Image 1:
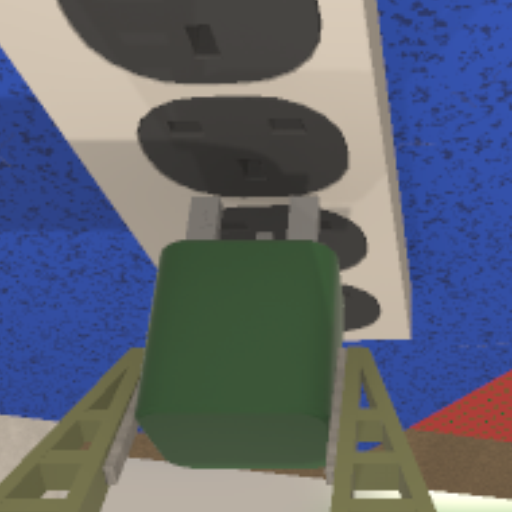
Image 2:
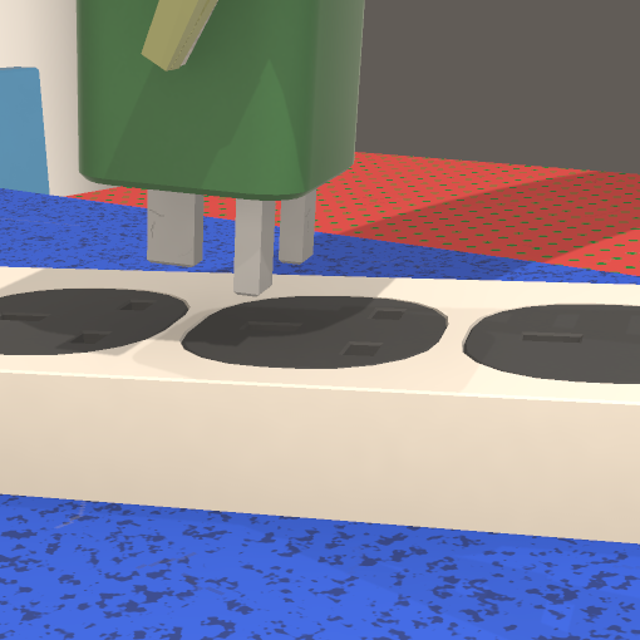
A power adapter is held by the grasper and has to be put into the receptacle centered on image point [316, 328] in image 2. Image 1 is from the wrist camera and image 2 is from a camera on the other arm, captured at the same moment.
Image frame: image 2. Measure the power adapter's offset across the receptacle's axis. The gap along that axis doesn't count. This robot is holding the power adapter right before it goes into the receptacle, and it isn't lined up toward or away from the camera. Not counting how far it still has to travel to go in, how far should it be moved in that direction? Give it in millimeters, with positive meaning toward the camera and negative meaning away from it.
+2.6 mm
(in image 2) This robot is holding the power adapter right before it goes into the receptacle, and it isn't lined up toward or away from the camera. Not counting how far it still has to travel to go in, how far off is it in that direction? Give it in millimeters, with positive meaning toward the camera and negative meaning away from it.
-2.6 mm
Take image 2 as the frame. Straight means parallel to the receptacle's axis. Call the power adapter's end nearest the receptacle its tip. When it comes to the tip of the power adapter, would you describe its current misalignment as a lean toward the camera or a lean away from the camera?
Away
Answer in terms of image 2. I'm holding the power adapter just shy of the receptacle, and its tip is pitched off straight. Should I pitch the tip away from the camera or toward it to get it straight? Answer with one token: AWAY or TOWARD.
TOWARD
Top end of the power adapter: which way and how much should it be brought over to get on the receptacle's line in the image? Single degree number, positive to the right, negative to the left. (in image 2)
-4°
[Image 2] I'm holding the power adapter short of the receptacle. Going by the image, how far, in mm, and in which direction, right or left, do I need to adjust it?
15.3 mm, right
